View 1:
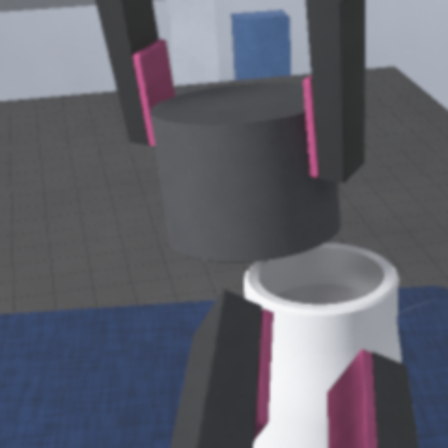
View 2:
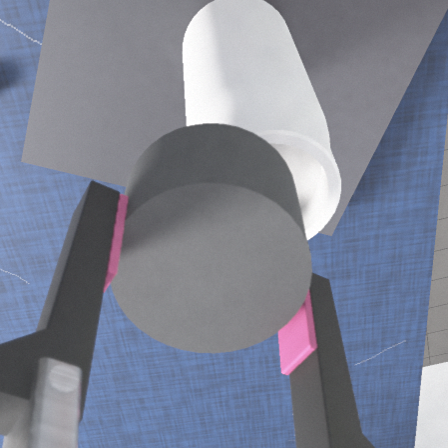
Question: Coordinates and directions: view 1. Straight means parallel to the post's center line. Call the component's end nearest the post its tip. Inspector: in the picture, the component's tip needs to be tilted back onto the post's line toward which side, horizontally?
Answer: Left

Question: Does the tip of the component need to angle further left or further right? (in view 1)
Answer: Further left

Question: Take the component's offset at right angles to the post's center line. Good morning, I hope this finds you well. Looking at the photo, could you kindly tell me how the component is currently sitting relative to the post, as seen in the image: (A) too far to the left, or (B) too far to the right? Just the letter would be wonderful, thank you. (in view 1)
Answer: A

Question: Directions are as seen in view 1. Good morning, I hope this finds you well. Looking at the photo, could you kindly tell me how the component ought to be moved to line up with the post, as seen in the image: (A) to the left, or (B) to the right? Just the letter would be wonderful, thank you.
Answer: B

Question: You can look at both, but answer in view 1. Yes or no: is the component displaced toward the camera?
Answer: No

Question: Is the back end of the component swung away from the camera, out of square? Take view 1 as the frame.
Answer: Yes
